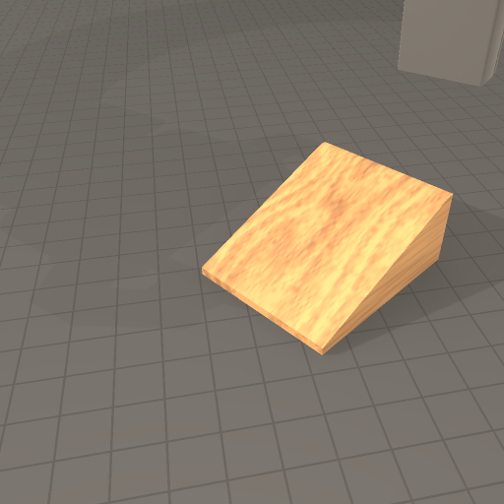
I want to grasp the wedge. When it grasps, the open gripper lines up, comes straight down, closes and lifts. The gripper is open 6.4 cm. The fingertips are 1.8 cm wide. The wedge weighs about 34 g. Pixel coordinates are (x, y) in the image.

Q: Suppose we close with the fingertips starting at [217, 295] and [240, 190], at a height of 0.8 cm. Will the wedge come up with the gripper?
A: No.
